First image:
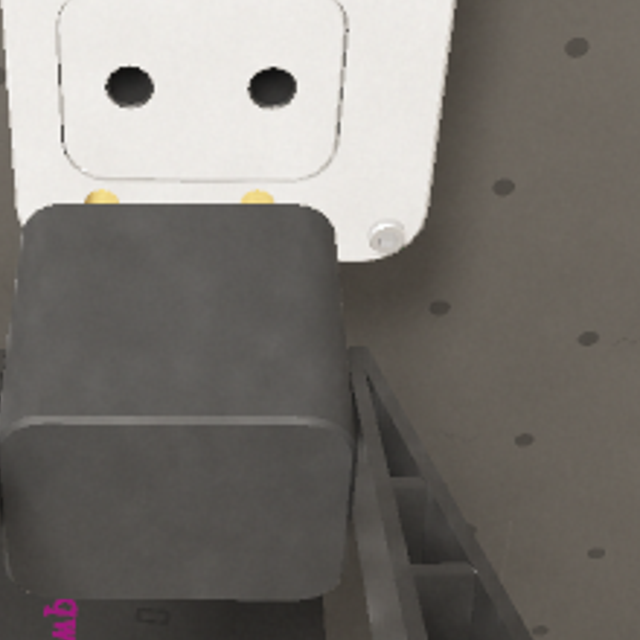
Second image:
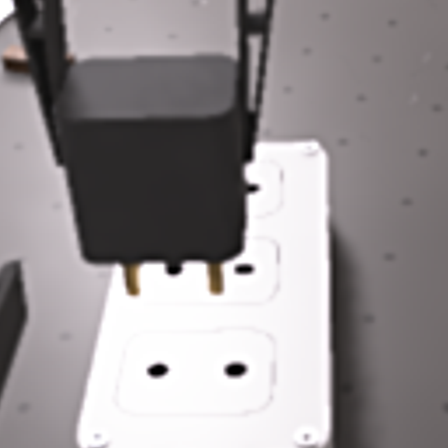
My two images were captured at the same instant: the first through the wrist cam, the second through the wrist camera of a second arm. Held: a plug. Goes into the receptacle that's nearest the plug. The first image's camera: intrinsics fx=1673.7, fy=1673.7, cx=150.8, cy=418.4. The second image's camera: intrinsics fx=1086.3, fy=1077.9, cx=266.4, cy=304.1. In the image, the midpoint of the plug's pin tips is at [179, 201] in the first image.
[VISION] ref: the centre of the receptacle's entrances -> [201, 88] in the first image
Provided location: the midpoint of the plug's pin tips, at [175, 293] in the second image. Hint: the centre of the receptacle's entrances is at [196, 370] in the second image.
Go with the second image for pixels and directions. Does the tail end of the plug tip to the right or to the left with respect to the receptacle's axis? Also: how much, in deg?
0°
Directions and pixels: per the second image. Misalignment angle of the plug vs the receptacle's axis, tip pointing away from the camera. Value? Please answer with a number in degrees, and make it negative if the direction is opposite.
0
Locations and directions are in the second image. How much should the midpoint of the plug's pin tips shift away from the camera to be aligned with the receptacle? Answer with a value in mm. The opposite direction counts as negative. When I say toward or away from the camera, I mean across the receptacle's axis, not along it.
+0.3
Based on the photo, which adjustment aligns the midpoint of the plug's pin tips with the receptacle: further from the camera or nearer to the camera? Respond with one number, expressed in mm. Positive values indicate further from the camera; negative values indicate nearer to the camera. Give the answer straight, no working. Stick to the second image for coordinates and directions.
+0.3
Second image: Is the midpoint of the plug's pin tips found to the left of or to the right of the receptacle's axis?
left
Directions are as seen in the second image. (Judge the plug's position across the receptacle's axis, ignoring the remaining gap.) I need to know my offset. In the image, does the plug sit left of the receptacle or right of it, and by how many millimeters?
Left of it, 2.7 mm
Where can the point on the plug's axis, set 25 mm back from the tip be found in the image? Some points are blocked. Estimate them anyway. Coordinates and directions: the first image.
[177, 333]
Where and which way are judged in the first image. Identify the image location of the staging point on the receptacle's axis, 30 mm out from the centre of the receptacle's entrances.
[201, 222]
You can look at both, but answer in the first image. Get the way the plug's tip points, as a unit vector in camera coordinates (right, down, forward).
[0.02, -0.68, 0.73]
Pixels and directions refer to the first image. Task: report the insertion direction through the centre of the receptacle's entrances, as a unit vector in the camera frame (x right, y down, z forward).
[0.02, -0.68, 0.73]
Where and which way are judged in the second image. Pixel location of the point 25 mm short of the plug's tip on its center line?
[163, 203]
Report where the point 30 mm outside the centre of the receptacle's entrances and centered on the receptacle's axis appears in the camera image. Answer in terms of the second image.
[185, 273]
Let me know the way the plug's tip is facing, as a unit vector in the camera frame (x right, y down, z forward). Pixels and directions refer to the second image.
[0.05, 0.77, 0.64]
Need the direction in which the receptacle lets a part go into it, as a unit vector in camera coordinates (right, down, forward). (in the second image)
[0.05, 0.77, 0.64]
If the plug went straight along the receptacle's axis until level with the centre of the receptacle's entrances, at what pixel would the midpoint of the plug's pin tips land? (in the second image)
[185, 372]
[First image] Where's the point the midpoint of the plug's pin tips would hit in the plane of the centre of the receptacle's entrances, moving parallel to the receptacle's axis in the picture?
[181, 92]
